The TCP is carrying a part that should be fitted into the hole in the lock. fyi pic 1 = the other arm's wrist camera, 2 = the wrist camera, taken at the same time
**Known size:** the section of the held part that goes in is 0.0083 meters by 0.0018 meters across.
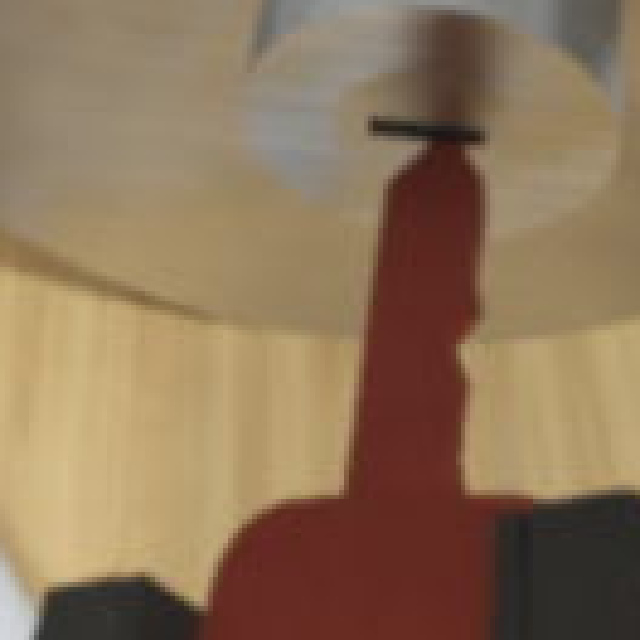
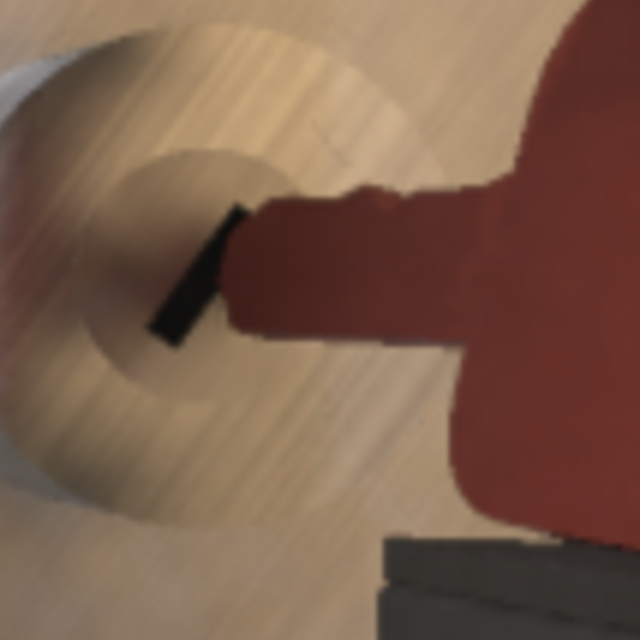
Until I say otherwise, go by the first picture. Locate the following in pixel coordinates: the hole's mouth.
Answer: [427, 132]

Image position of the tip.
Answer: [447, 150]

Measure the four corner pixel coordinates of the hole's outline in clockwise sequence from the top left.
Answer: [369, 115], [487, 130], [484, 148], [368, 134]

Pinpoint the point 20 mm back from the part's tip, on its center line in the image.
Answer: [419, 409]

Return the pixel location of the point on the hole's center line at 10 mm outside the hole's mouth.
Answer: [413, 251]

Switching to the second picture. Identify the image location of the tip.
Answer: [240, 261]

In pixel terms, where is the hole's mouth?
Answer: [205, 276]

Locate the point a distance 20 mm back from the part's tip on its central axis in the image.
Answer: [445, 255]

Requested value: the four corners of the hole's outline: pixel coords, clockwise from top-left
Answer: [234, 200], [268, 224], [176, 352], [143, 329]

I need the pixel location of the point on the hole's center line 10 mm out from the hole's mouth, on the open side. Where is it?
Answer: [294, 275]

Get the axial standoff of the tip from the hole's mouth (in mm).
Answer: 1

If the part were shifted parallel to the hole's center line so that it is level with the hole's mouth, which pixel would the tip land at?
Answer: [233, 261]

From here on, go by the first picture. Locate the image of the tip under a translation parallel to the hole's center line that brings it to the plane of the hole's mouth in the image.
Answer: [448, 140]

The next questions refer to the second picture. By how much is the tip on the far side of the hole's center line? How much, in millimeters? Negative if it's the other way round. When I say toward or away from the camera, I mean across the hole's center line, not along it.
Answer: 2

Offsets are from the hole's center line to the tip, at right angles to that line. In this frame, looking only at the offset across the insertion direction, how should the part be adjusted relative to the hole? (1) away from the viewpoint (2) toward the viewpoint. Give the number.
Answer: 2

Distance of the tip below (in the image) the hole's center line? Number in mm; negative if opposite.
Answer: -1

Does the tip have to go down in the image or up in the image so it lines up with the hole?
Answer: down

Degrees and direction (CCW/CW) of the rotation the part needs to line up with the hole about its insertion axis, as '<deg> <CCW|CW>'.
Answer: 20 CW

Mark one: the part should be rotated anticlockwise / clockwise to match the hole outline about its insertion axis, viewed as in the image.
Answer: clockwise

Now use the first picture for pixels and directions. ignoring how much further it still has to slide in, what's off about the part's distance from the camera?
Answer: it's too far

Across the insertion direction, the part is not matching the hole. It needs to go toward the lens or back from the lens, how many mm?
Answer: Toward the lens, 1 mm.
